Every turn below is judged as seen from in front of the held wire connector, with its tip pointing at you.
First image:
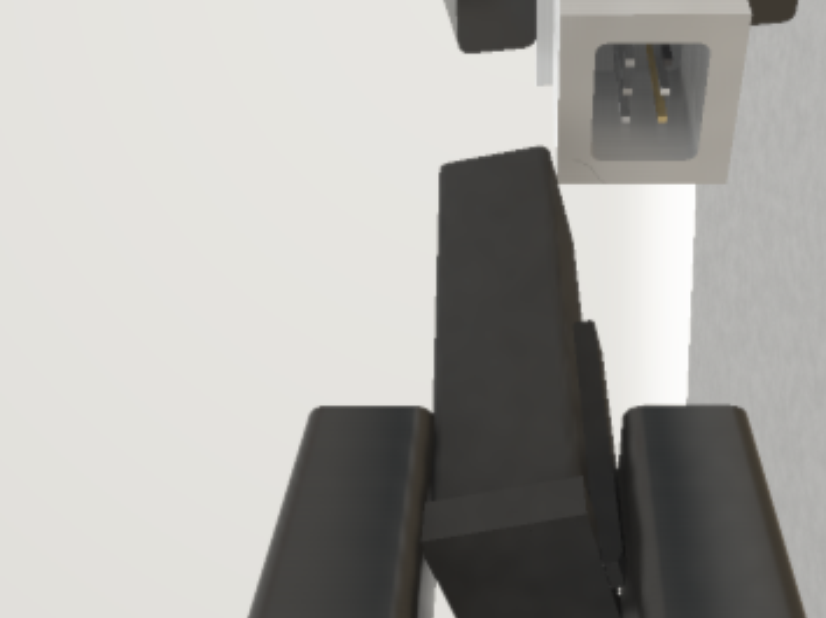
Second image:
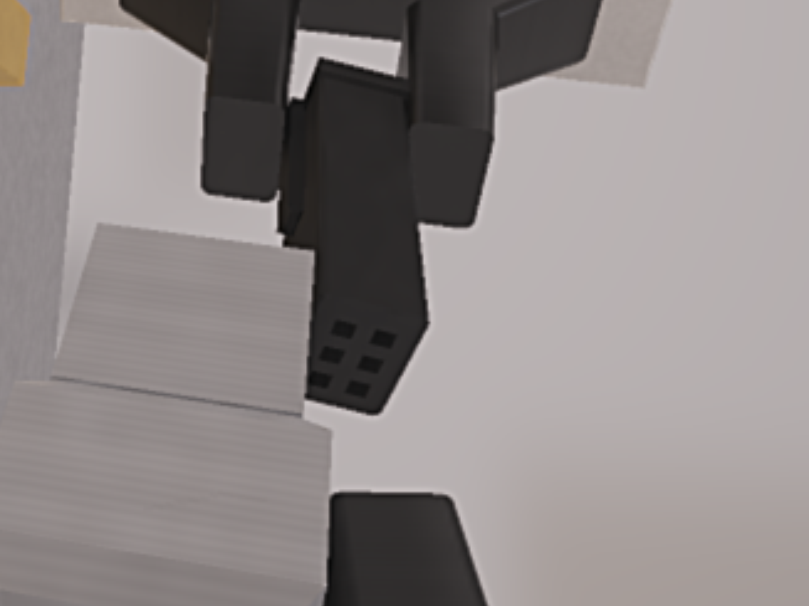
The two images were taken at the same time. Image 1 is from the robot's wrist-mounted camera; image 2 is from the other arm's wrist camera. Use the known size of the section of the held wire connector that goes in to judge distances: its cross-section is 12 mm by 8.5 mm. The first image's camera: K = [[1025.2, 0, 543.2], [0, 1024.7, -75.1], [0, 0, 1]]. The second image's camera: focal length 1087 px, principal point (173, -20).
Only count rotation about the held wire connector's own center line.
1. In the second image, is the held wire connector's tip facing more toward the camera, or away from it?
toward
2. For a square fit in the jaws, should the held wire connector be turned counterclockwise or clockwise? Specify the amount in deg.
counterclockwise, 11.4°
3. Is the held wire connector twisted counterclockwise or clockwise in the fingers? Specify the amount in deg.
clockwise, 11.4°
